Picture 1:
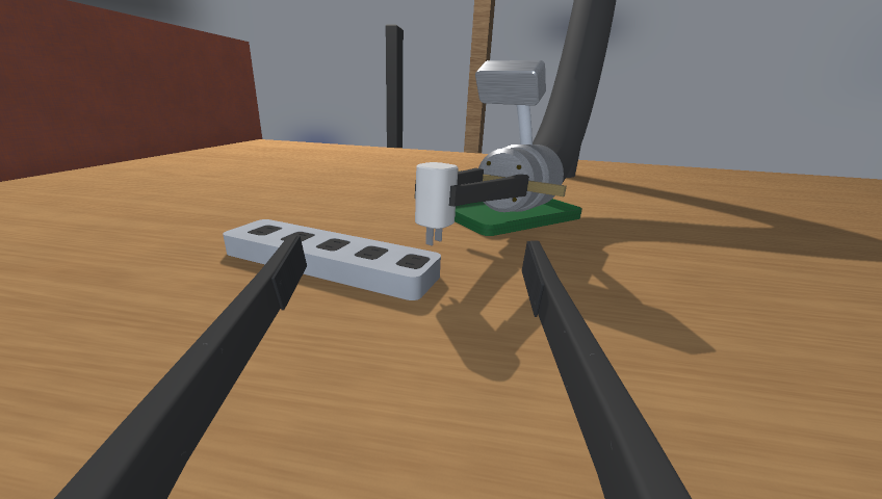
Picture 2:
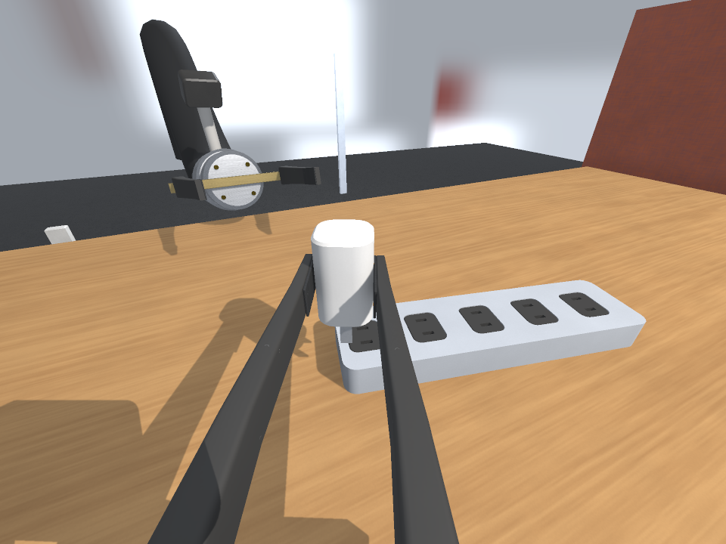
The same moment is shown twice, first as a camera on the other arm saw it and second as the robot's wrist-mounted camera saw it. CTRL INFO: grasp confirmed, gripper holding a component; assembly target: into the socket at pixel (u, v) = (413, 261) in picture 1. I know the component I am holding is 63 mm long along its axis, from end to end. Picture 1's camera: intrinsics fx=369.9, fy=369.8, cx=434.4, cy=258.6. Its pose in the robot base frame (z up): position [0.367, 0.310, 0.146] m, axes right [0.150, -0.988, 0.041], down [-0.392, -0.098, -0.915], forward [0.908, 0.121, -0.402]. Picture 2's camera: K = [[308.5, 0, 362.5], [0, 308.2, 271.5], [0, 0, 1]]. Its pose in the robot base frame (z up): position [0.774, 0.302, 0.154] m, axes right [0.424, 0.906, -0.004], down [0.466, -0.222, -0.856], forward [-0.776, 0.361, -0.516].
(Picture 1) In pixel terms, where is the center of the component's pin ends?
(433, 242)
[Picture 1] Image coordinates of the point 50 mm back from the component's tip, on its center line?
(436, 182)
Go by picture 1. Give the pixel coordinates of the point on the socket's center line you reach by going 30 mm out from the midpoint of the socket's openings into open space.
(414, 226)
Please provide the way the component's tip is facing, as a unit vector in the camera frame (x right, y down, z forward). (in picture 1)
[-0.05, 0.92, 0.39]
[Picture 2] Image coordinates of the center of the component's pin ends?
(347, 334)
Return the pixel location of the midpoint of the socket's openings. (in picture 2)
(364, 335)
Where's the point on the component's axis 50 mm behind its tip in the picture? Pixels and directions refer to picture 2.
(344, 256)
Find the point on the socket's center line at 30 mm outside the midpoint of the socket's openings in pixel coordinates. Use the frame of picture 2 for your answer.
(364, 295)
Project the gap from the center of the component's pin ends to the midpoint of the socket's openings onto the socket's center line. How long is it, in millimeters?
14.1 mm
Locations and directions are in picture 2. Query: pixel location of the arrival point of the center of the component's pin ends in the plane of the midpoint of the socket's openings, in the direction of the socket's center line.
(348, 352)
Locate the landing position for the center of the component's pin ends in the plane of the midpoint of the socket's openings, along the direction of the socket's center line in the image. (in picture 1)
(433, 258)
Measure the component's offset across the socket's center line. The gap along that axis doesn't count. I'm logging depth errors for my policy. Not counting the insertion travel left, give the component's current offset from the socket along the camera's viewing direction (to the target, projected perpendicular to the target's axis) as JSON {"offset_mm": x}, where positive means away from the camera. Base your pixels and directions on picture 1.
{"offset_mm": 6.7}
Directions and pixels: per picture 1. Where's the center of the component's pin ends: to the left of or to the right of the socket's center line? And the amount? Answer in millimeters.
right, 16.4 mm
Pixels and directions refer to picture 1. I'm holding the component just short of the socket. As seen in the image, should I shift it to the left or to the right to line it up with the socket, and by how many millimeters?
To the left, 16.4 mm
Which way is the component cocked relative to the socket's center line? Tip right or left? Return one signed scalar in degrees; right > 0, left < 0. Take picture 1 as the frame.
0
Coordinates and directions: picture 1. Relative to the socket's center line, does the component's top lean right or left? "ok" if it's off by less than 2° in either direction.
ok
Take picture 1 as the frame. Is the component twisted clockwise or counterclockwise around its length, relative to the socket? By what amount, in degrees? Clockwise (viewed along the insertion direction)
clockwise, 13°
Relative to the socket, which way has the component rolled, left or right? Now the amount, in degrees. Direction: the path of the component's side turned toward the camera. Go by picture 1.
left, 13°
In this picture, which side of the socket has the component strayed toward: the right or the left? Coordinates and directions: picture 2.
It has strayed toward the left.
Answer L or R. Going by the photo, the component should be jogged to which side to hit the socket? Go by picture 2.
R
